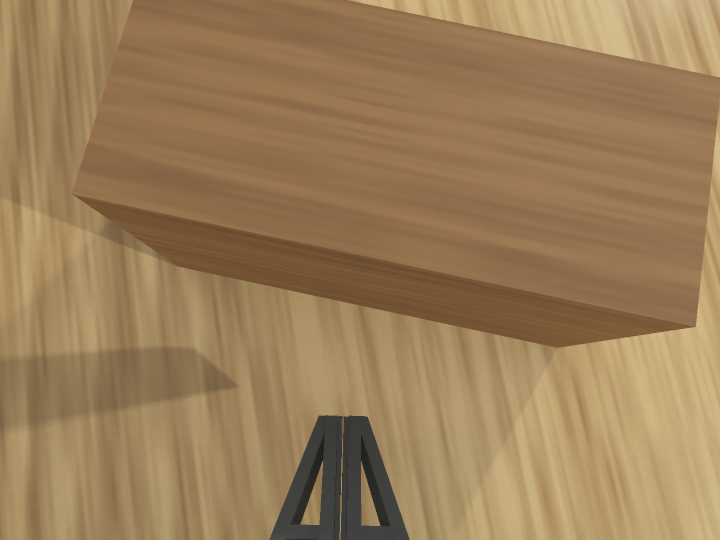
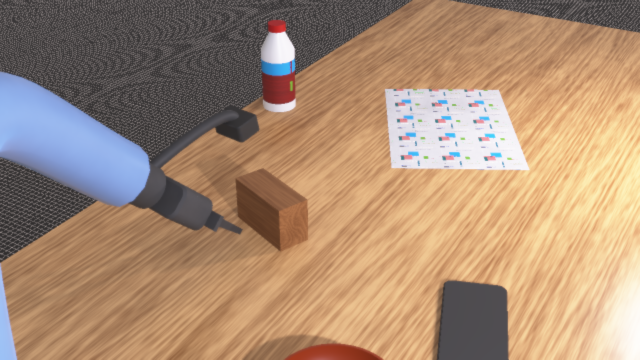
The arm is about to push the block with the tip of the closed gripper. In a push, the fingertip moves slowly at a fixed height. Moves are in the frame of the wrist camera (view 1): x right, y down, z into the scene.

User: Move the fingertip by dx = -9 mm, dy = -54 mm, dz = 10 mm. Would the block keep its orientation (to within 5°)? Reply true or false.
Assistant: false

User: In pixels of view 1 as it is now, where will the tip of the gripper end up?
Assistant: (308, 197)

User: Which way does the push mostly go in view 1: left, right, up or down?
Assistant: up

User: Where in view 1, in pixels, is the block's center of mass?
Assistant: (392, 191)

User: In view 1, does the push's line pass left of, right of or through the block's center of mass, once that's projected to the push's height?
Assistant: Left of it

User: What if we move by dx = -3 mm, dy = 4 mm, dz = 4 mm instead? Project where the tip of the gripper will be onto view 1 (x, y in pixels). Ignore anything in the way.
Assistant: (330, 440)
